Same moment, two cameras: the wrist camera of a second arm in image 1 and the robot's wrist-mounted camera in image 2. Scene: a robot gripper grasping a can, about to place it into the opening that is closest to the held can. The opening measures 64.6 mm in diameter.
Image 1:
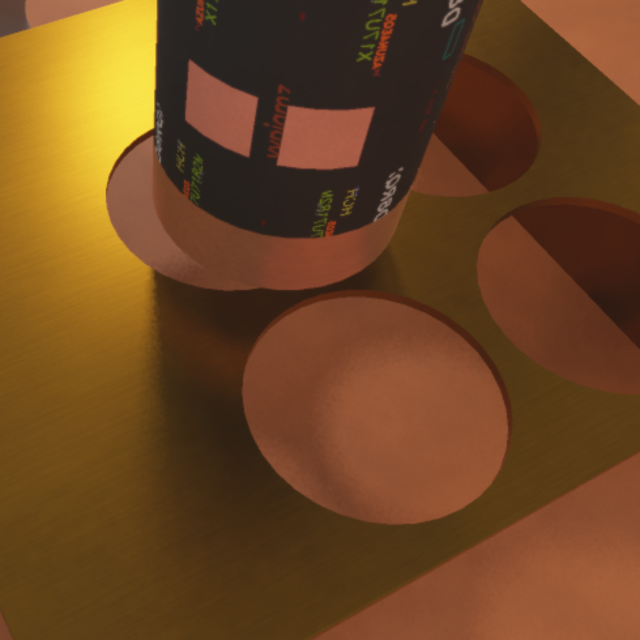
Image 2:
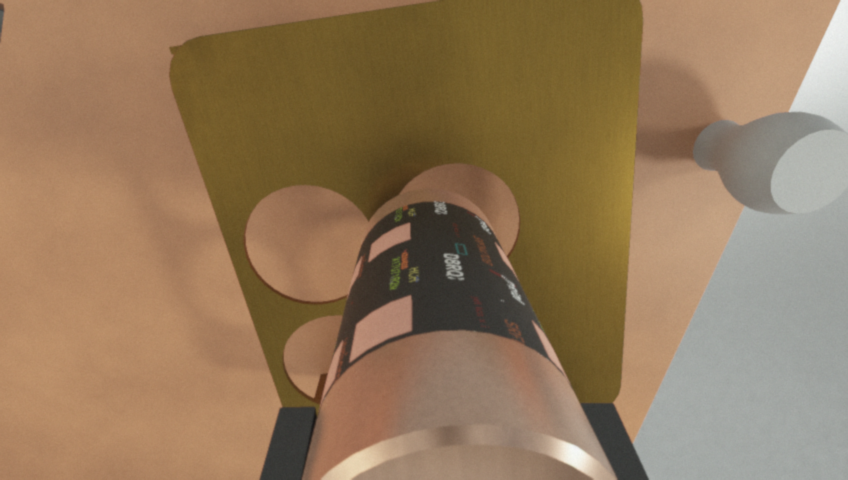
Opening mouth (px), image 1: (224, 196)
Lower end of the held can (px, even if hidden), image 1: (274, 196)
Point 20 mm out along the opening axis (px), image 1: (231, 140)
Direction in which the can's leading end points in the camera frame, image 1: [-0.05, 0.51, 0.86]
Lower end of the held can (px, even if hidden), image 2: (428, 251)
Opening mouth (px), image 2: (455, 228)
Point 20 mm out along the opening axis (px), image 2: (459, 244)
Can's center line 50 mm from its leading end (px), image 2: (434, 308)
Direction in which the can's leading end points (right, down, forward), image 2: [-0.04, -0.39, 0.92]
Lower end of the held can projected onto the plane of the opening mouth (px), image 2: (427, 242)
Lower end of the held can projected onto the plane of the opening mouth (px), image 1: (269, 225)

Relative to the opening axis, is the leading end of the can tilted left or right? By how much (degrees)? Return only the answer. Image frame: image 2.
0 deg

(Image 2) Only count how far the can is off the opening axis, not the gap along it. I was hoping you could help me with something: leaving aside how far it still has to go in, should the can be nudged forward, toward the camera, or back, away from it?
forward

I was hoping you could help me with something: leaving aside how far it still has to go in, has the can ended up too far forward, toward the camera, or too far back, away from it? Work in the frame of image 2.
back

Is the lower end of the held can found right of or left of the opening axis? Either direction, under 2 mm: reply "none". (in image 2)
Left
